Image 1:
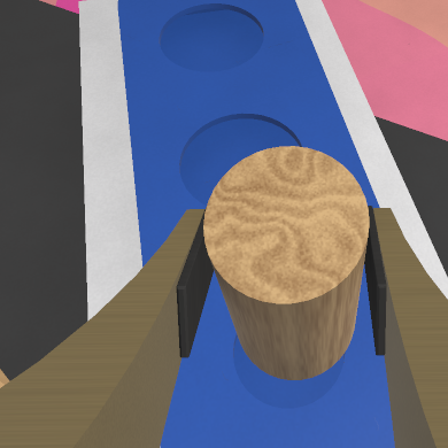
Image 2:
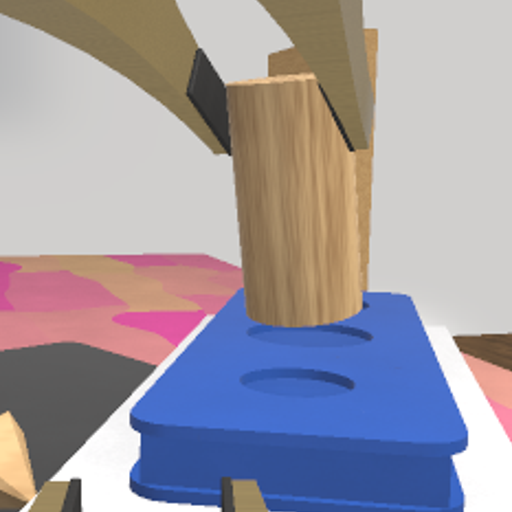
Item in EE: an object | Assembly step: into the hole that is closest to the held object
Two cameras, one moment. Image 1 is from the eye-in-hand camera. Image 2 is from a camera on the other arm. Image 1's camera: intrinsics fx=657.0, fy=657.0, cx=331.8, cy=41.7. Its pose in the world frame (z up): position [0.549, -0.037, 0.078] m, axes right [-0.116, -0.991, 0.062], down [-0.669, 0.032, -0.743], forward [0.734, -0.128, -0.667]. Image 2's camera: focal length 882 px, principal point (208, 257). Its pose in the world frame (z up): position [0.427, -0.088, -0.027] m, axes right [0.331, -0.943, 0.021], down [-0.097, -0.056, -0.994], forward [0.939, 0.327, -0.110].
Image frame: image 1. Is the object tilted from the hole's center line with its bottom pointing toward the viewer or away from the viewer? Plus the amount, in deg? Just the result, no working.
away, 10°

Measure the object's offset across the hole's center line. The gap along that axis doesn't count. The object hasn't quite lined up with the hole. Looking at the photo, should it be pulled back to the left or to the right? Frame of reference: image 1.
It should be pulled back to the left.

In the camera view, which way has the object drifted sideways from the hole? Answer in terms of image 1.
To the right

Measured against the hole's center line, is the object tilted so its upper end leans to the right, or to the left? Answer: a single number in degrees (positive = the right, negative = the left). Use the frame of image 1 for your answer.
-3
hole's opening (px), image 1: (289, 348)
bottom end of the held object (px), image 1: (296, 314)
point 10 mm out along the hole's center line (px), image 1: (290, 328)
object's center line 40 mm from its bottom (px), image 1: (289, 242)
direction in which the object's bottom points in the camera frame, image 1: [-0.01, 0.62, 0.78]
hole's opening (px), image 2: (296, 381)
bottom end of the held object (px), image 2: (303, 308)
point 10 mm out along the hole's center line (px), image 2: (298, 337)
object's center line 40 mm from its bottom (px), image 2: (290, 124)
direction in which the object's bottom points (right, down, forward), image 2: [0.09, 0.97, 0.24]
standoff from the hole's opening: 16.6 mm
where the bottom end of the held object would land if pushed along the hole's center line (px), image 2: (301, 382)
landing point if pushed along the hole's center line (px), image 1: (294, 348)
